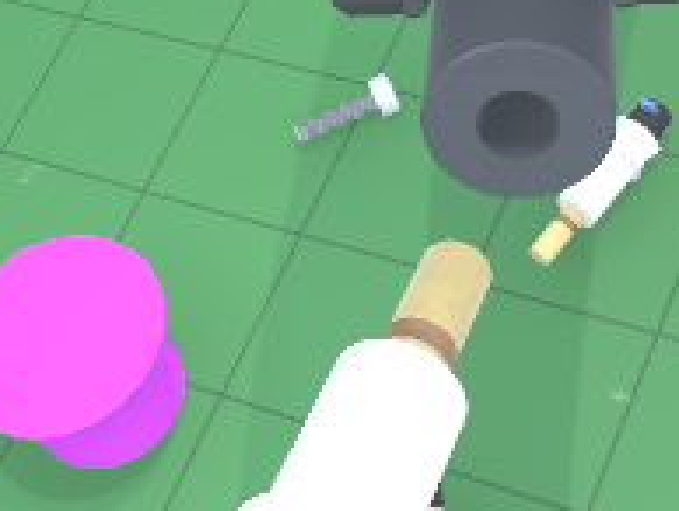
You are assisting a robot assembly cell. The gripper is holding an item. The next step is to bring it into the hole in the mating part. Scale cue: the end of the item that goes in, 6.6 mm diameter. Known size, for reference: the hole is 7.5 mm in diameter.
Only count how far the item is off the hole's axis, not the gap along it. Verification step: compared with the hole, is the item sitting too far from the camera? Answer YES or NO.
YES

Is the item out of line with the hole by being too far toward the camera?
No

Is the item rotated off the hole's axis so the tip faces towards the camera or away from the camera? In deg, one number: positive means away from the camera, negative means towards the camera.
0

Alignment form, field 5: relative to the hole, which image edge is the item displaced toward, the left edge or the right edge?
Left edge

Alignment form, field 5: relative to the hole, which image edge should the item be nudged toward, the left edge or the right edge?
Right edge

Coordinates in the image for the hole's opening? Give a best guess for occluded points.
[518, 125]

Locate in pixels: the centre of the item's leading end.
[457, 267]

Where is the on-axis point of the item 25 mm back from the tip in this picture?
[366, 463]

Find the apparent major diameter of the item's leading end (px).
72 px

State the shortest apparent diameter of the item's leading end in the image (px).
52 px

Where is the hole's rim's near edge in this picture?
[520, 90]

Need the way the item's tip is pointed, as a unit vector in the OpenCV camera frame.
[0.36, -0.62, 0.70]

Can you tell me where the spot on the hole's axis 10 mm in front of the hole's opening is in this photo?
[516, 196]

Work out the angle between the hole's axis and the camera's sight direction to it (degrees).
37°

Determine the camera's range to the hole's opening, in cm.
15.1 cm

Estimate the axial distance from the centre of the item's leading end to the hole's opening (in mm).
5.5 mm

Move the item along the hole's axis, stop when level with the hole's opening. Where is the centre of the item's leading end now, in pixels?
[460, 228]
